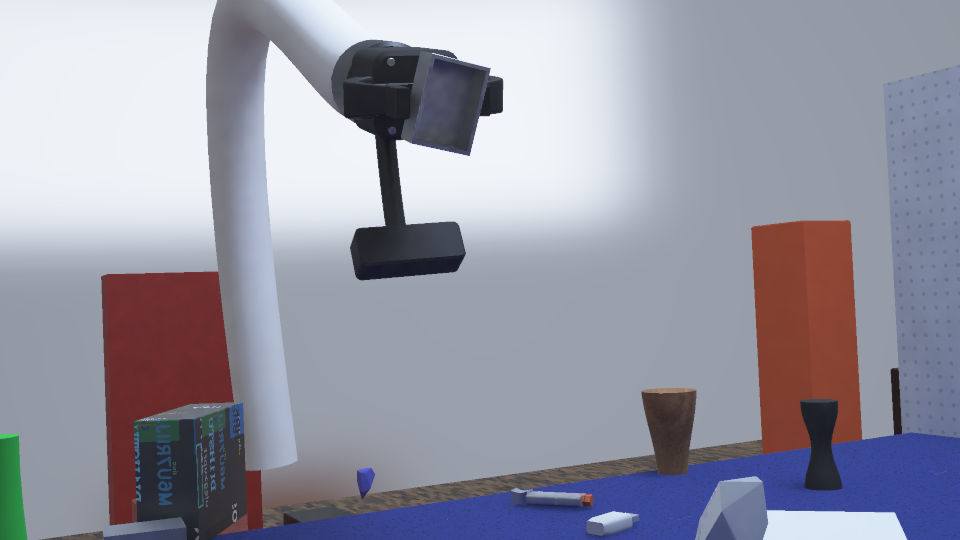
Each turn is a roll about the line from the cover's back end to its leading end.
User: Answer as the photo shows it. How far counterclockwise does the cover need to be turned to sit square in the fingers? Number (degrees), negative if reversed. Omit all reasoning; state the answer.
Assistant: +14
